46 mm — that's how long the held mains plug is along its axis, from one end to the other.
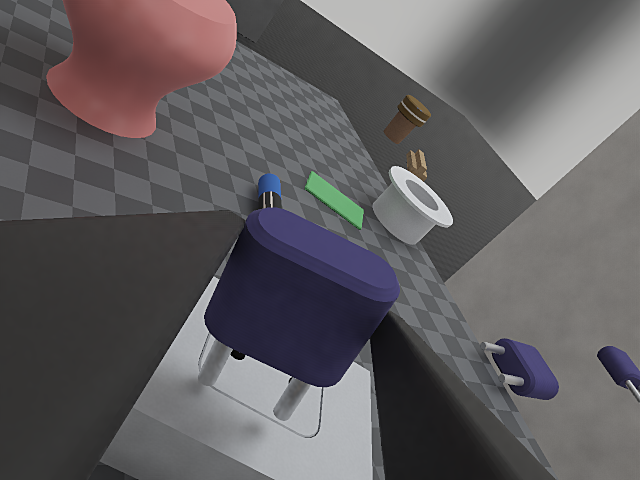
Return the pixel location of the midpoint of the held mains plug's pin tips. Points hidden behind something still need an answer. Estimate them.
(243, 396)
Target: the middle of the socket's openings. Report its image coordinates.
(267, 368)
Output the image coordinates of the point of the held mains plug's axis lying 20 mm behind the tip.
(276, 338)
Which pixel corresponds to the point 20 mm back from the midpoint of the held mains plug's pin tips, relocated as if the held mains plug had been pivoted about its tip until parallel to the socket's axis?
(293, 347)
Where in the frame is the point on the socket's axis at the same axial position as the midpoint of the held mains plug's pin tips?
(275, 360)
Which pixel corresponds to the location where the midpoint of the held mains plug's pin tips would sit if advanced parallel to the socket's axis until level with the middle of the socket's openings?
(234, 405)
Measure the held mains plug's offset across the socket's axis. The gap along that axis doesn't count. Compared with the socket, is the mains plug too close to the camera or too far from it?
Too close
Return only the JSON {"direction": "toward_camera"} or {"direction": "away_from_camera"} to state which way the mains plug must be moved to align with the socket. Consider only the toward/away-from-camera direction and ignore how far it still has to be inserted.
{"direction": "away_from_camera"}
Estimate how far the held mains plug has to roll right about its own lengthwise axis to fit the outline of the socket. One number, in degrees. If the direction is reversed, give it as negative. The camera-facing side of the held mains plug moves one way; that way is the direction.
6
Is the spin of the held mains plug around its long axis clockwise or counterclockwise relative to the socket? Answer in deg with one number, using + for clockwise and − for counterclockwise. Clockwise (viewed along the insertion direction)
6
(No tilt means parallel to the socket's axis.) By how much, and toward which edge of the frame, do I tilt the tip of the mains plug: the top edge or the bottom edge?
11° toward the top edge
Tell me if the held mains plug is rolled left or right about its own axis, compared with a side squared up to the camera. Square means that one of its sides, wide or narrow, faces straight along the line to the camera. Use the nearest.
right
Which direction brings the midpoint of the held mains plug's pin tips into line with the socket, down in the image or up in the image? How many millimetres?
0.8 mm up
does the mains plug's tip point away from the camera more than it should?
yes
